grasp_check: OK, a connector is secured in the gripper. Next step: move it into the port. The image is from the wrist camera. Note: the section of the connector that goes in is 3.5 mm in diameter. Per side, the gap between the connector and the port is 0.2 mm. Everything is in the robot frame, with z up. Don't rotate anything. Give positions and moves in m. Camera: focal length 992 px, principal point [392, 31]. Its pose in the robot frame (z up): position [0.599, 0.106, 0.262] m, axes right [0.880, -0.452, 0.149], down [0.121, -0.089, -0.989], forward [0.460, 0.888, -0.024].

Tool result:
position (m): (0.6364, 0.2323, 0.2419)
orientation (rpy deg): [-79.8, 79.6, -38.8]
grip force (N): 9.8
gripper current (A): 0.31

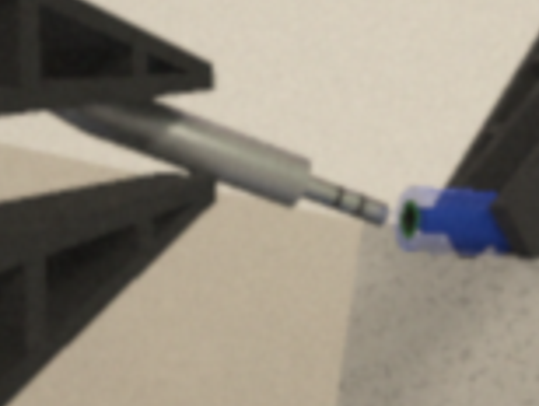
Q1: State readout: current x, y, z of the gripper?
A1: (0.6364, 0.2323, 0.2419)
